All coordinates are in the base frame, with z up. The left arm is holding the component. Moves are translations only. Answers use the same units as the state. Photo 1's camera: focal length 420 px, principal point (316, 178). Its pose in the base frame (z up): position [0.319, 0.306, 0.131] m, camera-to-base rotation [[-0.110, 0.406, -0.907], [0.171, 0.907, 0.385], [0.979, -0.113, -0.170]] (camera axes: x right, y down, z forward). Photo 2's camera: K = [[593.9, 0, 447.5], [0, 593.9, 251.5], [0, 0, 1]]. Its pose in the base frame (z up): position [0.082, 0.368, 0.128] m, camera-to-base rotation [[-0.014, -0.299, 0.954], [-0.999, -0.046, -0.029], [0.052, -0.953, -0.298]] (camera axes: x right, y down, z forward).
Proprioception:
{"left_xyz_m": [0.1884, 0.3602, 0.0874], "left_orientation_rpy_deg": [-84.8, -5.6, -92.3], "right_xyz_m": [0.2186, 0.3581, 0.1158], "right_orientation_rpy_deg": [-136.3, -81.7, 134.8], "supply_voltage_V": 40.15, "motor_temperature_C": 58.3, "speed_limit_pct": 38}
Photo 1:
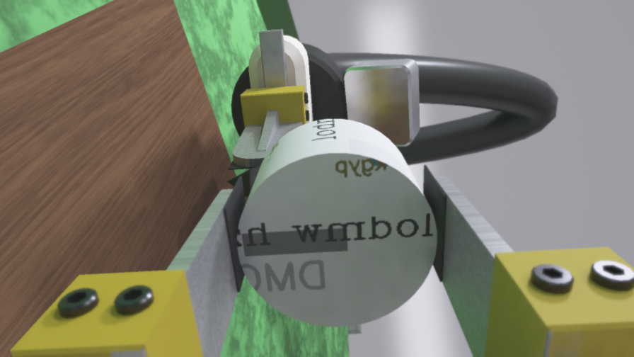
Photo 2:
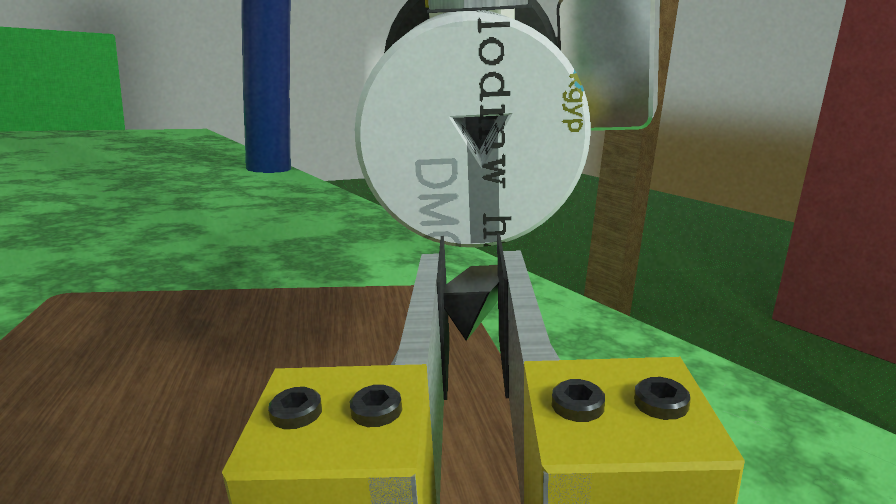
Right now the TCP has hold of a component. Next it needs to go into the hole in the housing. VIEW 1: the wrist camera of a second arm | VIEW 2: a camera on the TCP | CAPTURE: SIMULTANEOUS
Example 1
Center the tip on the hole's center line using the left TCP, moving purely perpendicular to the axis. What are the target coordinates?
[0.1854, 0.3651, 0.1171]

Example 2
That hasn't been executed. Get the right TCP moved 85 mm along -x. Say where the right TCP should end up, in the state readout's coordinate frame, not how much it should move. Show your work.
Now at [0.2186, 0.3581, 0.1158]
Move by [-0.0850, 0.0000, 0.0000]
x: 0.2186 - 0.0850 = 0.1336
y: 0.3581 + 0.0000 = 0.3581
z: 0.1158 + 0.0000 = 0.1158
Final answer: [0.1336, 0.3581, 0.1158]
